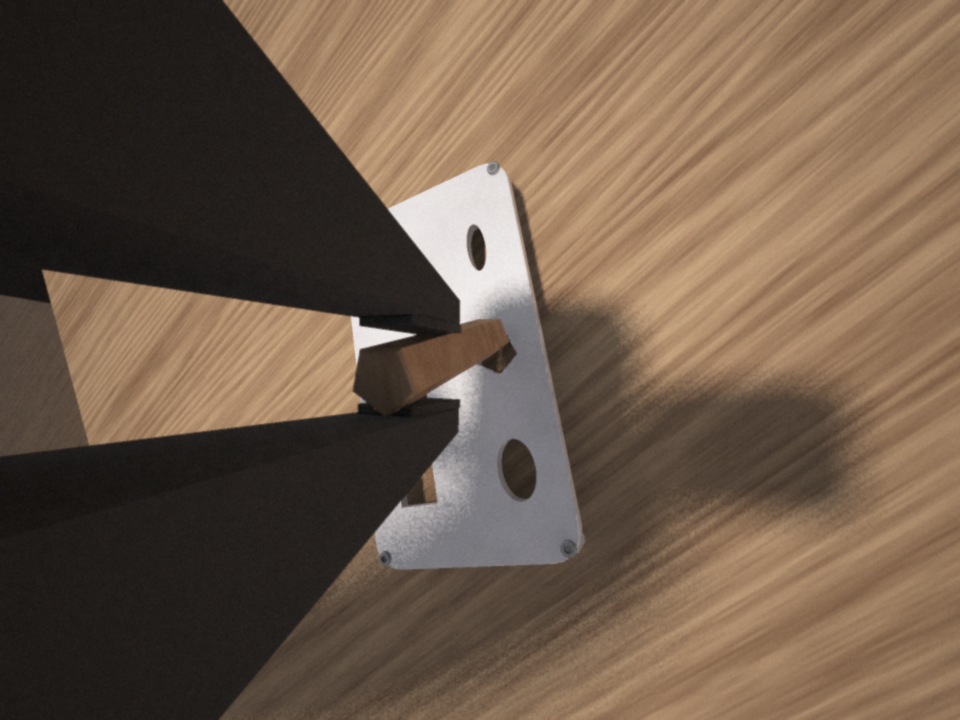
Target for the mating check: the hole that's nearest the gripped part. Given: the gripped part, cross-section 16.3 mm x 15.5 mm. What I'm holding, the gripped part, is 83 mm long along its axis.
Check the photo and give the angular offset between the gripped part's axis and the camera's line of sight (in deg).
18
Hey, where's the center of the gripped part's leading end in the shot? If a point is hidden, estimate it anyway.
[490, 335]
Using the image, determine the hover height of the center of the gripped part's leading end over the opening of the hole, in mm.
7.2
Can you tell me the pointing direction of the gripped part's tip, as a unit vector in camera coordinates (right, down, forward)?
[0.29, -0.18, 0.94]
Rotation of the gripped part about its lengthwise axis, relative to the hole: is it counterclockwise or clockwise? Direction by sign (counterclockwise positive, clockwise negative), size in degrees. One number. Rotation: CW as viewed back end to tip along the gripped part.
-14
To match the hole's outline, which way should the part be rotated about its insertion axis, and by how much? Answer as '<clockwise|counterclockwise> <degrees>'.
counterclockwise 14
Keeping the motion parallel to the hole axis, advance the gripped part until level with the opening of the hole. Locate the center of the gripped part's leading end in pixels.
[496, 338]
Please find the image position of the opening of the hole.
[495, 352]
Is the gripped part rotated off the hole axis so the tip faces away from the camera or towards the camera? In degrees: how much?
13° away
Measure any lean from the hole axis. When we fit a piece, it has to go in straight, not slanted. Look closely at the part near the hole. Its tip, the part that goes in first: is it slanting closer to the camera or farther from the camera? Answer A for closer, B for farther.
B
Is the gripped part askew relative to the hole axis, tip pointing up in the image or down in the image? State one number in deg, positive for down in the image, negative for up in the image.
-13
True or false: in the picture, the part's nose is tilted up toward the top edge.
True
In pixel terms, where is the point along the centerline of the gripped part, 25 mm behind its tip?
[470, 343]
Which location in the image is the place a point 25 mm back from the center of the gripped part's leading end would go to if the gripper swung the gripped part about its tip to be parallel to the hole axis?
[462, 323]
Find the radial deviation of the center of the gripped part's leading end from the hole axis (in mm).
6.2
